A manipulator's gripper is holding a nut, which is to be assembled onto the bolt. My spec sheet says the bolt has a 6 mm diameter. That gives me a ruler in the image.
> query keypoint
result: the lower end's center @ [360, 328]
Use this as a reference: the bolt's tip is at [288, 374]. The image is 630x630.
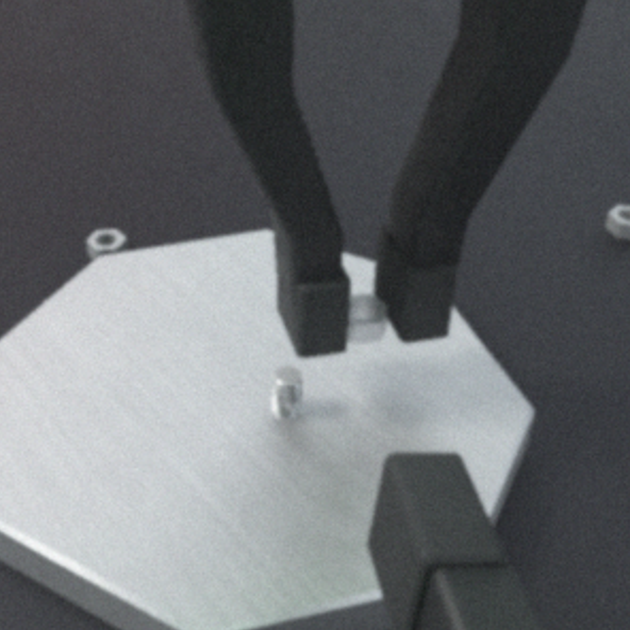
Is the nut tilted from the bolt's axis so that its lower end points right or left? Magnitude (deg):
0 deg

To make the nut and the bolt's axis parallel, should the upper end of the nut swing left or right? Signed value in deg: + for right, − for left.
0

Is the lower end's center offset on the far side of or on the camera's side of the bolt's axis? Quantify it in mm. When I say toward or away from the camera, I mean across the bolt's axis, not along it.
far side, 8 mm

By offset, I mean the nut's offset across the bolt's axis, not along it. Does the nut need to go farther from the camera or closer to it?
Closer to the camera, by 8 mm.

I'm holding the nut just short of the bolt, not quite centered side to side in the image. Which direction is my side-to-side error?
Rightward.
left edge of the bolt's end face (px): [273, 373]
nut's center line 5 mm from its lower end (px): [362, 309]
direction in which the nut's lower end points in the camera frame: [0.04, 0.86, 0.50]
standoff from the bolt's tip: 7 mm
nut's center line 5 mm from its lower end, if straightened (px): [362, 309]
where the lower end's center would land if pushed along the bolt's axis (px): [358, 354]
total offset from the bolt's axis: 16 mm
